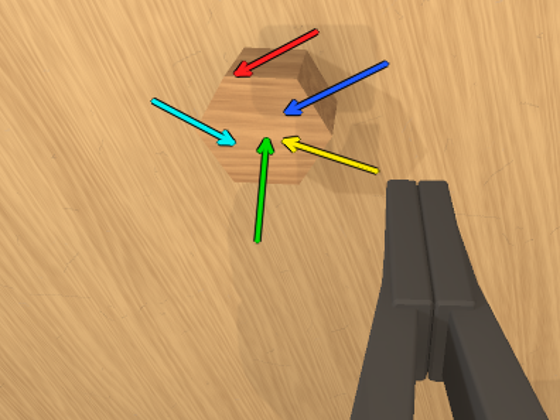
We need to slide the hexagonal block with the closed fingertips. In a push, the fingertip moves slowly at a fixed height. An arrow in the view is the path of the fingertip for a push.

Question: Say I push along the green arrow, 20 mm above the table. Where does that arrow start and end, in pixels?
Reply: From (257, 240) to (266, 140)

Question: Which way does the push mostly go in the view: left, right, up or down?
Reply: up

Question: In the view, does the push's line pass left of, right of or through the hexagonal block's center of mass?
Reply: Through it

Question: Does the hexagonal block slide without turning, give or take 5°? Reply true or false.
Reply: true
